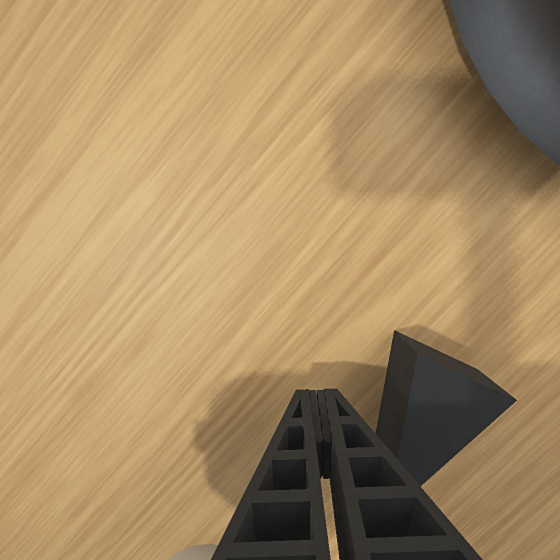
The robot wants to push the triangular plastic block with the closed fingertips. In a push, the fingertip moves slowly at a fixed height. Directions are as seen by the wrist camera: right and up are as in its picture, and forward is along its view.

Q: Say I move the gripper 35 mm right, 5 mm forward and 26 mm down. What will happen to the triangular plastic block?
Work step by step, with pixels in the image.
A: The push goes from (316, 408) to (422, 483).
In the image, it goes mostly right.
The center of mass is at (425, 406). Projected to the push's height, it's at (429, 413).
The push's line passes below the center of mass.
Pushing right, below the center of mass, turns it counterclockwise.
Answer: It slides, and turns counterclockwise by about 45° (seen from above).
